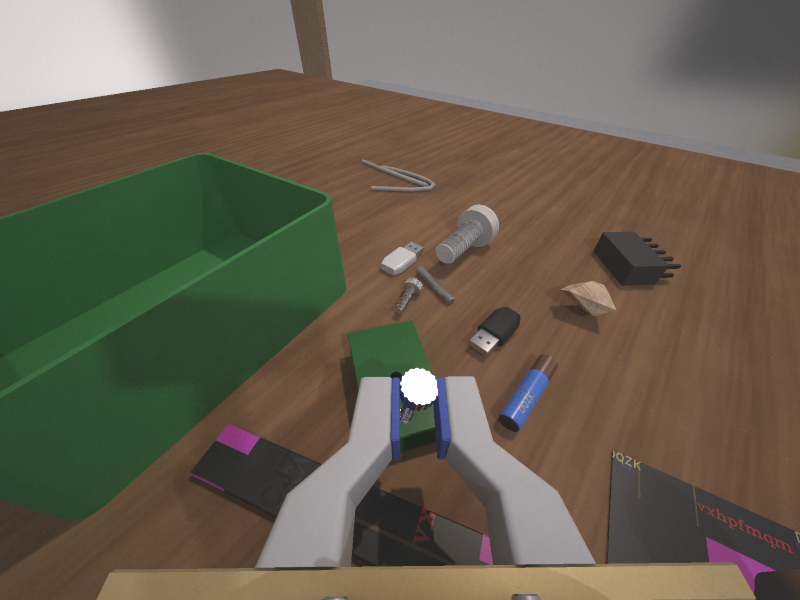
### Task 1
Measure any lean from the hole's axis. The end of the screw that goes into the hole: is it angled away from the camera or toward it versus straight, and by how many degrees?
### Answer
Away from the camera, 4°
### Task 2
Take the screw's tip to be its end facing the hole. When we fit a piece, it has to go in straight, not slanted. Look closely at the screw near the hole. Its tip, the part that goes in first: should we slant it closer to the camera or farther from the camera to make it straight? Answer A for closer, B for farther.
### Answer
A
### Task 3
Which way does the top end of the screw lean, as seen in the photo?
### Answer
Right
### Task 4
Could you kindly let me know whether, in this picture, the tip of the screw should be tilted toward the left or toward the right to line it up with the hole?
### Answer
The tip should be tilted toward the right.
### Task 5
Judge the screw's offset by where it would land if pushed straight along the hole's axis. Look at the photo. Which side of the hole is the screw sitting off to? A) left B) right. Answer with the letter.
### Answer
B
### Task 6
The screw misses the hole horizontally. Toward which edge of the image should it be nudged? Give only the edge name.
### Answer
left
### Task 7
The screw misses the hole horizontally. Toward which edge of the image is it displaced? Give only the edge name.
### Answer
right
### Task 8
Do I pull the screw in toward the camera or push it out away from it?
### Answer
Push it out away from the camera, 28.1 mm.
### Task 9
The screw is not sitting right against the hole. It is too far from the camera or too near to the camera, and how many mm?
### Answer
Too near to the camera, by 28.1 mm.
